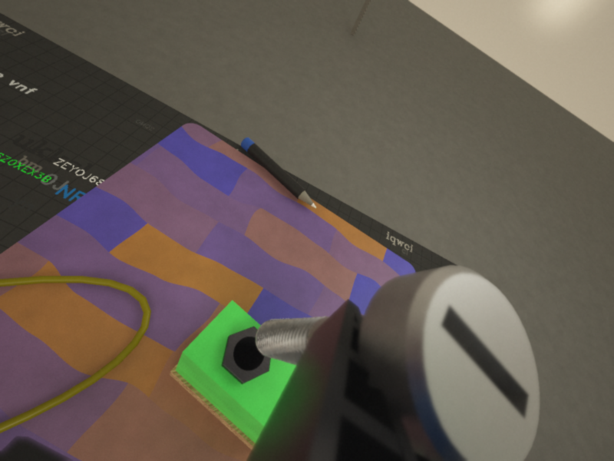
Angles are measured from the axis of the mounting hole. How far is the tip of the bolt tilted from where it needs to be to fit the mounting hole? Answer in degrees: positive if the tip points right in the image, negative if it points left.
-3°
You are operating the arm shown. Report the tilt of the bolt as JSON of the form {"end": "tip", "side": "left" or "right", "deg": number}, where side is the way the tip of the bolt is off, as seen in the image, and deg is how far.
{"end": "tip", "side": "left", "deg": 3}
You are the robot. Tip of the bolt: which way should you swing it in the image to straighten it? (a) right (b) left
a
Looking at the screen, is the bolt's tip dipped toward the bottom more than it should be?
No
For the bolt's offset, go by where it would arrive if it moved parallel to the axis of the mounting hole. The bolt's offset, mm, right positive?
1 mm
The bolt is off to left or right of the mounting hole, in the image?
Right
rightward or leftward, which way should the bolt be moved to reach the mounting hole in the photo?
leftward
